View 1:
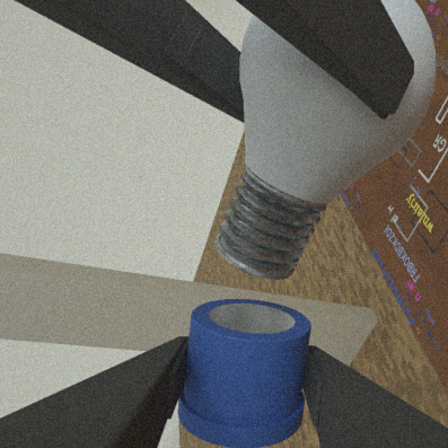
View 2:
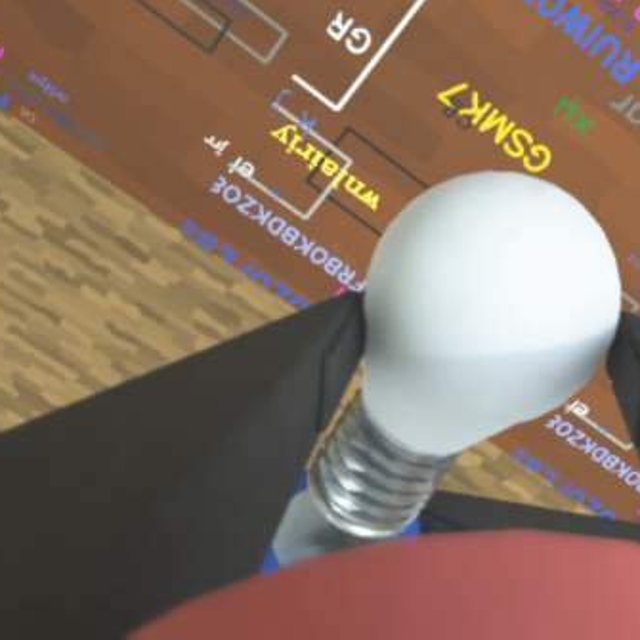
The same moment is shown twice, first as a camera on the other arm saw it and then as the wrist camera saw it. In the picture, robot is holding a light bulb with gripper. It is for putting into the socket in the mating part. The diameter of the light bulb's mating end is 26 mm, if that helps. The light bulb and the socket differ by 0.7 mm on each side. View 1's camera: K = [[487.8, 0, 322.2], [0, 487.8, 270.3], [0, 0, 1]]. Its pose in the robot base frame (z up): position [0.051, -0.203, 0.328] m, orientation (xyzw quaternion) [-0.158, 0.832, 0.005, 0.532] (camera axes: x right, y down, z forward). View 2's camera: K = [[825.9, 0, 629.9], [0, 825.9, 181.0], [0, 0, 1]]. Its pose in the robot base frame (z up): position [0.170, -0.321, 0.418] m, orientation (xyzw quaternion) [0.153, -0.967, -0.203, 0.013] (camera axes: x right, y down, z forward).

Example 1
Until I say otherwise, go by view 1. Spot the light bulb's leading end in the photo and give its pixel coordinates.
(253, 257)

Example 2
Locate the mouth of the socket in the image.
(252, 317)

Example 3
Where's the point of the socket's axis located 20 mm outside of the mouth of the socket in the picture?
(259, 256)

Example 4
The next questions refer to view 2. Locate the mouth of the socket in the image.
(336, 531)

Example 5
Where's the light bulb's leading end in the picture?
(362, 491)

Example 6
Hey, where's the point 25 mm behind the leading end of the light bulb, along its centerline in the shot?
(418, 408)

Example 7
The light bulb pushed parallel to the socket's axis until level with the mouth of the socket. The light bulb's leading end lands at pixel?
(350, 548)

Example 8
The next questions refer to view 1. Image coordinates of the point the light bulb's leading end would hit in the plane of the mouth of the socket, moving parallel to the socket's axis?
(246, 322)

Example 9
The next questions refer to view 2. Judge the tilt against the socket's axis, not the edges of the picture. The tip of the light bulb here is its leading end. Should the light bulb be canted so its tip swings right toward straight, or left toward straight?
Right

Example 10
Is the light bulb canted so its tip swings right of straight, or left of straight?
Left

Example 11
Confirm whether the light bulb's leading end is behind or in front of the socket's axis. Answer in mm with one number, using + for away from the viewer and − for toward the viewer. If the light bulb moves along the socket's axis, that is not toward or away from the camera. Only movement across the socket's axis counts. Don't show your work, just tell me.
-4

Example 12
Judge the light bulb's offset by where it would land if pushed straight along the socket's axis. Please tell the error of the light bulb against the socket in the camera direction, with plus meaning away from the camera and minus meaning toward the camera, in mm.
-4 mm

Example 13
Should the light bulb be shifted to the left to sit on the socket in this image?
Yes

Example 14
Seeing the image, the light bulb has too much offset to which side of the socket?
The right

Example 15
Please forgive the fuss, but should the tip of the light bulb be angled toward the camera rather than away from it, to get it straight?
No

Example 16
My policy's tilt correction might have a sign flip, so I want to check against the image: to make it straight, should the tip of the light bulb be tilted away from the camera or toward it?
The tip should be tilted away from the camera.

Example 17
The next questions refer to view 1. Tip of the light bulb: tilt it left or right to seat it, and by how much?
Right by 16.4°

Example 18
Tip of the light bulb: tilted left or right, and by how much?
Left by 16.4°
